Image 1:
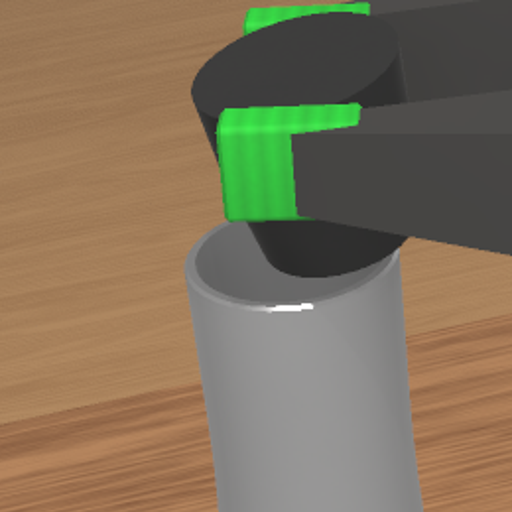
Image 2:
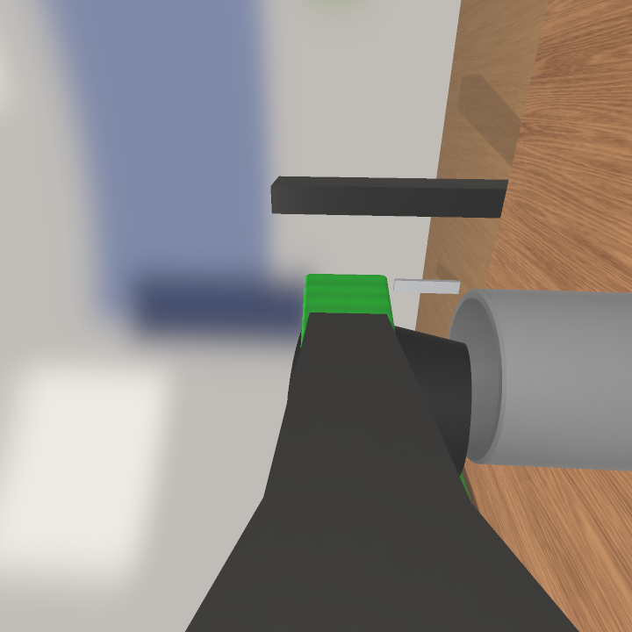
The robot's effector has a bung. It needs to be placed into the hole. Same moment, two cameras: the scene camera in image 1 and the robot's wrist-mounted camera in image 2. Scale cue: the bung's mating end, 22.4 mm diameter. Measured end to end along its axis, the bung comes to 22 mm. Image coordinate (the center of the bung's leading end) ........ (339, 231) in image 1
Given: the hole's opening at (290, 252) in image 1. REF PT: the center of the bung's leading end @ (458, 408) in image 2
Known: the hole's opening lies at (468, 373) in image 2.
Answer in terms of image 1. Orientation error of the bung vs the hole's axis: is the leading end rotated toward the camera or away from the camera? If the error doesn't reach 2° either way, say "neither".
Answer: away
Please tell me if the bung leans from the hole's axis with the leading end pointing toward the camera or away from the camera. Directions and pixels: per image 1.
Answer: away
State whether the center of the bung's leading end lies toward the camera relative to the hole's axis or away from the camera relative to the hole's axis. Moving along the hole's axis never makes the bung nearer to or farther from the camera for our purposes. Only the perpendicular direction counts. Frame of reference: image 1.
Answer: toward
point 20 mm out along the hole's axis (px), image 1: (273, 97)
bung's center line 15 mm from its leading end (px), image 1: (309, 121)
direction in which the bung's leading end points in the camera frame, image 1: [0.26, 0.74, 0.62]
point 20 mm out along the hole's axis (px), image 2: (336, 368)
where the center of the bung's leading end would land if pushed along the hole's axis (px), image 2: (476, 408)
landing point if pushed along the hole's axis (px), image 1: (341, 249)
